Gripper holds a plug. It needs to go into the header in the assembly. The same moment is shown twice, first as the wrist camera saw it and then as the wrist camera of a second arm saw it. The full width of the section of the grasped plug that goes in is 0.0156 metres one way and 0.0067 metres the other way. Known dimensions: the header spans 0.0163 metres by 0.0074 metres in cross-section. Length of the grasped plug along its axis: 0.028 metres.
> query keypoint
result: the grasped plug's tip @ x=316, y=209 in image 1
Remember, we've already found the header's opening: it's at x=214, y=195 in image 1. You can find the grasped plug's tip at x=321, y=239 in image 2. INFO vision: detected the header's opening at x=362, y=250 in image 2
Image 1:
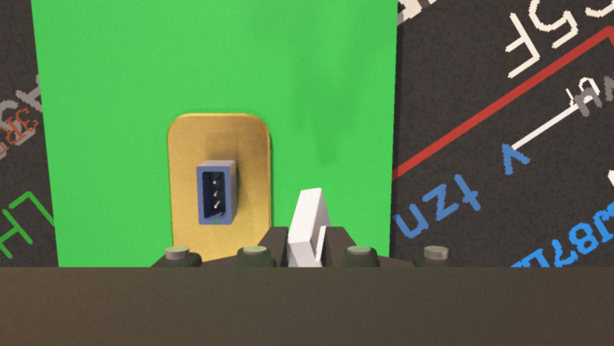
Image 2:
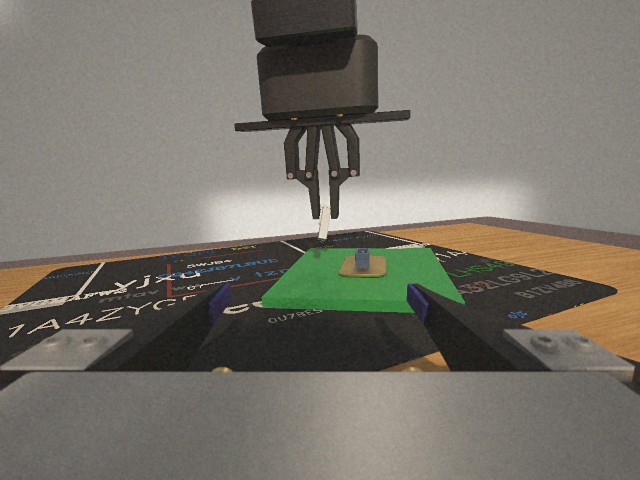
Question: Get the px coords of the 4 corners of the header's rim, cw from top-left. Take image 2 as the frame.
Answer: x=358, y=248, x=367, y=248, x=367, y=252, x=357, y=252
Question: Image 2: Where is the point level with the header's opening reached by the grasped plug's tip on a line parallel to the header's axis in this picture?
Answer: x=322, y=249
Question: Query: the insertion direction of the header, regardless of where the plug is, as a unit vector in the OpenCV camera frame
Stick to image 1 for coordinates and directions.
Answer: [0.00, -0.18, 0.98]
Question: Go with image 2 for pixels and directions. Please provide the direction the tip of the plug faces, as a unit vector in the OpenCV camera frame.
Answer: [-0.16, 0.98, -0.11]
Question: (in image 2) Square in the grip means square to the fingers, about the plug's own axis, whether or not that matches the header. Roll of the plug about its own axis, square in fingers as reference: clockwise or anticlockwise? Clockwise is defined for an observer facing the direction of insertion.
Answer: Anticlockwise
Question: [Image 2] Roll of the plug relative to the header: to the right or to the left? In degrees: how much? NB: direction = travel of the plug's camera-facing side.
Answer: 13° right
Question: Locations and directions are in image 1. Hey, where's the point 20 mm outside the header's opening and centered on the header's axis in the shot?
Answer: x=200, y=211
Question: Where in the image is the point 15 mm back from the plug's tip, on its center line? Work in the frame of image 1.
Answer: x=310, y=239
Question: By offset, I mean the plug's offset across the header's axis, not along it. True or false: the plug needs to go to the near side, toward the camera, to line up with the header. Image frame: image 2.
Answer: True
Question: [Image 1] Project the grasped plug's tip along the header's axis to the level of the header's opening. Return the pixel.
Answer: x=316, y=202
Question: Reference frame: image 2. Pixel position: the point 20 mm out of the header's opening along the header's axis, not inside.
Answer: x=362, y=226
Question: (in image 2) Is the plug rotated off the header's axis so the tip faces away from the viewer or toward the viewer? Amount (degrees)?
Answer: 18° toward
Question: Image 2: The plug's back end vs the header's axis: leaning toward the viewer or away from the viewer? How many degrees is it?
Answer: 18° away
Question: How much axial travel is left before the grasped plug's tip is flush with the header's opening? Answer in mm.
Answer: 9.0 mm
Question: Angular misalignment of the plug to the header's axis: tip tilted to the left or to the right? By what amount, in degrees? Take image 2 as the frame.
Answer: 10° left
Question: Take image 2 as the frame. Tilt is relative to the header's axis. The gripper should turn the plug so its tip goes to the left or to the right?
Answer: So the tip goes to the right.
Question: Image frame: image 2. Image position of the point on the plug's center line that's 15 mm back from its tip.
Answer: x=324, y=221
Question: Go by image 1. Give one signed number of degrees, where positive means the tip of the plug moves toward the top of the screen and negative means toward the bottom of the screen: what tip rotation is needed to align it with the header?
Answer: -19
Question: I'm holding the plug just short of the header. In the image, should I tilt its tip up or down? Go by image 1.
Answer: Down
